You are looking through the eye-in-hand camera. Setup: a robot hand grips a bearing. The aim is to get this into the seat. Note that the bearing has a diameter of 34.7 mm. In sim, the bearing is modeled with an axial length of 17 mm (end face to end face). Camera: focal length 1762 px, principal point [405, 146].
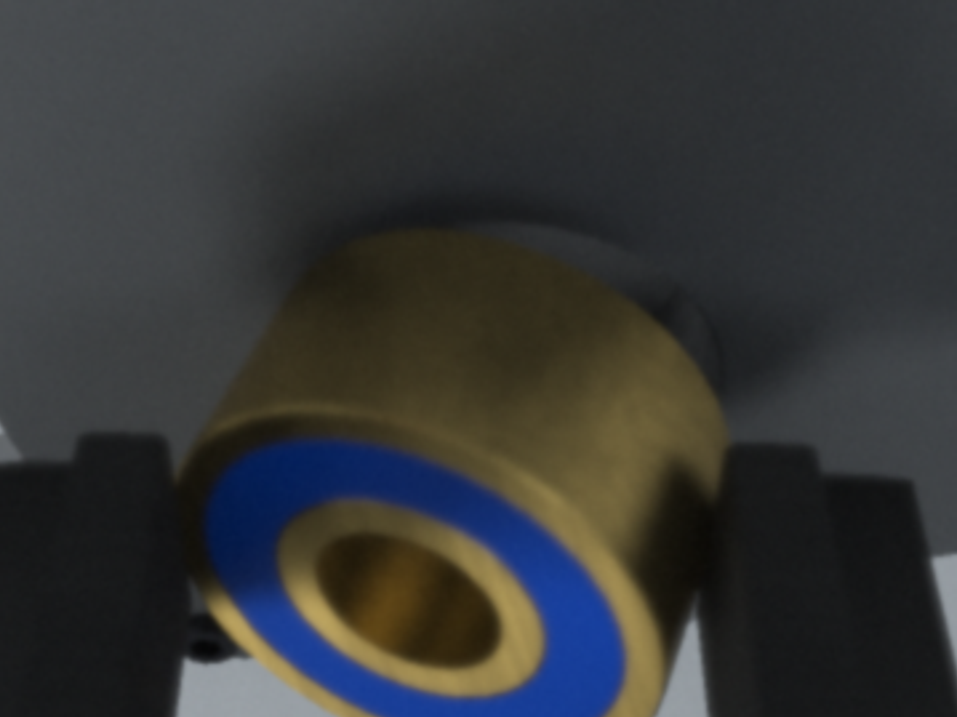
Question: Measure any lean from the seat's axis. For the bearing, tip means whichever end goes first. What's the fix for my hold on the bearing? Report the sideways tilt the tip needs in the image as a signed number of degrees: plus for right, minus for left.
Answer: -20°
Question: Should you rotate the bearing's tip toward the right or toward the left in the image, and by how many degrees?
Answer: Toward the left, 20°
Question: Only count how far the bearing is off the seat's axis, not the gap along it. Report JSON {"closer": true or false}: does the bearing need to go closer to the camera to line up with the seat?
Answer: {"closer": false}
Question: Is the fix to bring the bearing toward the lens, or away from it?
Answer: Away from the lens, 5.0 mm.
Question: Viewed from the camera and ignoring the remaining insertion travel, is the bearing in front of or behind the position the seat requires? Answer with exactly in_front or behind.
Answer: in_front
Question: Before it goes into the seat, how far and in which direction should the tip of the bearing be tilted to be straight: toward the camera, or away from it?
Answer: 3° toward the camera
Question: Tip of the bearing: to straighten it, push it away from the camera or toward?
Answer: Toward
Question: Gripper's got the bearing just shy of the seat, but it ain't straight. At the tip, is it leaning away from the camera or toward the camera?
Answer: Away
